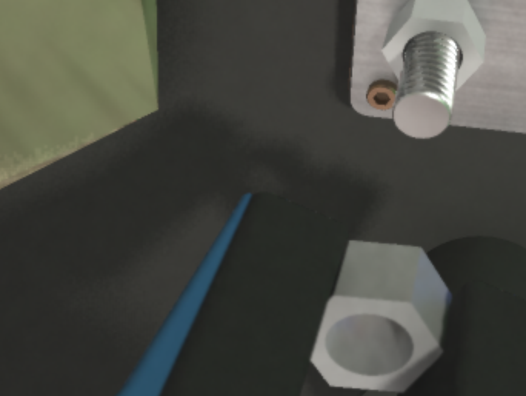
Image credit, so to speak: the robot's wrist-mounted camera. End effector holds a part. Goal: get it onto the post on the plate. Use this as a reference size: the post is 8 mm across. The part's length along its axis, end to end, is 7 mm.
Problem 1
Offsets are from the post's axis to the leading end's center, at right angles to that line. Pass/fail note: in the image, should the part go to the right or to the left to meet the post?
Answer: To the right
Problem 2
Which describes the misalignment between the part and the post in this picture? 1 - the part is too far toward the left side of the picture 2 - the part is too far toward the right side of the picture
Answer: 1
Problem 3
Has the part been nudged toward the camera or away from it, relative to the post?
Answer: Away from it
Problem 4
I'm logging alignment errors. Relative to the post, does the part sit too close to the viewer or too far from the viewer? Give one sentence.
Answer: It sits too far from the viewer.
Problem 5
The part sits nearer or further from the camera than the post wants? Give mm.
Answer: Further, 3.7 mm.
